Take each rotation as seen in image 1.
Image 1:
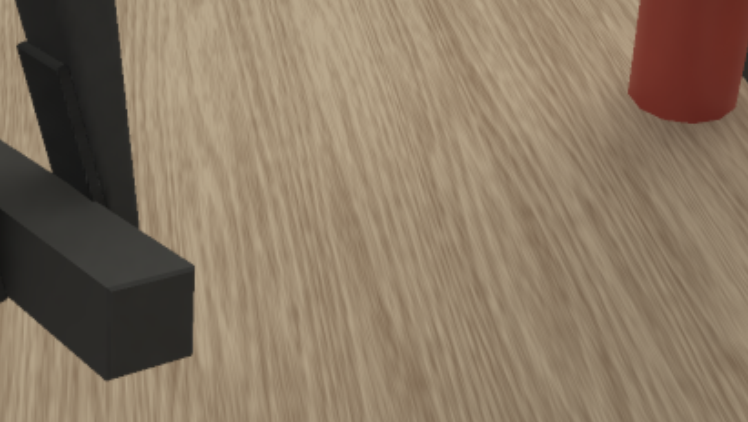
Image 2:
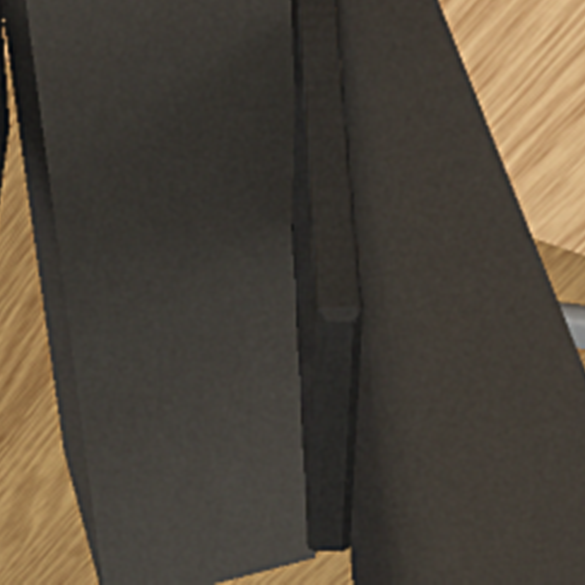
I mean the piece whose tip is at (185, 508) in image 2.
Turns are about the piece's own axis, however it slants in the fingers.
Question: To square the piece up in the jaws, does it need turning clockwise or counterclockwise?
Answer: Counterclockwise
